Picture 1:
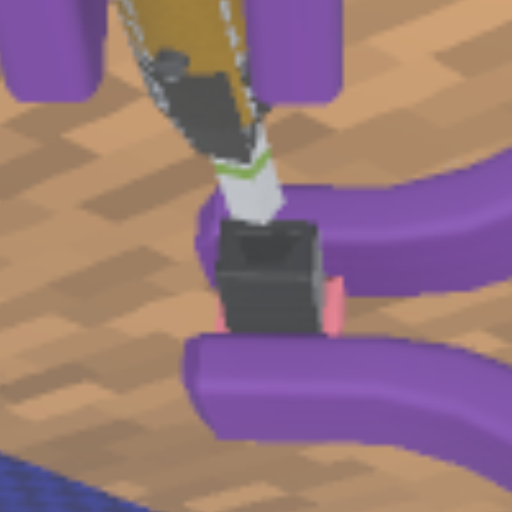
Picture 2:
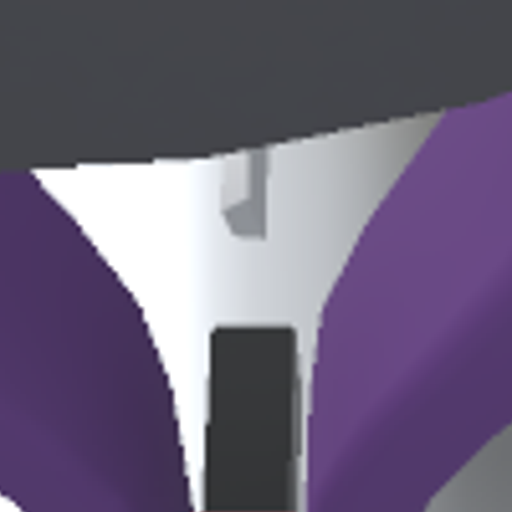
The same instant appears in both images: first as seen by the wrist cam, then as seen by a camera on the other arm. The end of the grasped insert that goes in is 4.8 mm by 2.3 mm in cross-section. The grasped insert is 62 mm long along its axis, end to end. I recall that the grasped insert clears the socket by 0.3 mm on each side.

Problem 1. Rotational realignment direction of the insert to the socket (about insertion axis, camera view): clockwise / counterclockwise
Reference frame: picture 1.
counterclockwise

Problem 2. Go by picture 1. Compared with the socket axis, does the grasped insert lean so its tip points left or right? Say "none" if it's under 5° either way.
none

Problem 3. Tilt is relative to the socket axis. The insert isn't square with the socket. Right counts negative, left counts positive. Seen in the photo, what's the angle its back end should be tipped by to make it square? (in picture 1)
-3°

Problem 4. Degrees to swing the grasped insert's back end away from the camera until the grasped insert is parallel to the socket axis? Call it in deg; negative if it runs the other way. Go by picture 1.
1

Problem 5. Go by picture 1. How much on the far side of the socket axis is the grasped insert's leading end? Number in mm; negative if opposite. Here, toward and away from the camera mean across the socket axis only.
-1.6

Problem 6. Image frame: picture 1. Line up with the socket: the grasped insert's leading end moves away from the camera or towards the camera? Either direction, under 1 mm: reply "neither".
Away
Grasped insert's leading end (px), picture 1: (252, 209)
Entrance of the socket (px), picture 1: (266, 247)
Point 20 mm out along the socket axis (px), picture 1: (248, 147)
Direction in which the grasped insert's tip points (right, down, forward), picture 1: [0.07, 0.47, 0.88]
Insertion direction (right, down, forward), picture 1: [0.02, 0.49, 0.87]
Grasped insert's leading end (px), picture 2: (241, 222)
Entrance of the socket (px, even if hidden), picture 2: (258, 357)
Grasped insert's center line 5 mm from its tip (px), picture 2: (243, 167)
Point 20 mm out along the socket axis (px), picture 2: (268, 126)
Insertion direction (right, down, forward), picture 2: [0.00, 0.89, -0.45]
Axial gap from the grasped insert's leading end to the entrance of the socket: 11.6 mm
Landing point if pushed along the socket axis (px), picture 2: (234, 358)
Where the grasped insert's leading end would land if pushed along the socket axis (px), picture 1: (262, 264)
